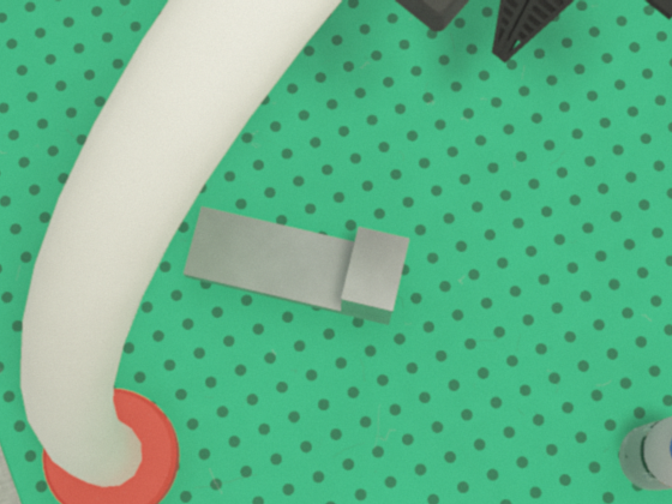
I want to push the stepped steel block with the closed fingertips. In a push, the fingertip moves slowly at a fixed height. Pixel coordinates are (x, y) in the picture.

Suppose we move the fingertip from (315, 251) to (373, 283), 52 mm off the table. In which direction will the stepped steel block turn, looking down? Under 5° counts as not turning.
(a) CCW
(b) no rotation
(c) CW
b
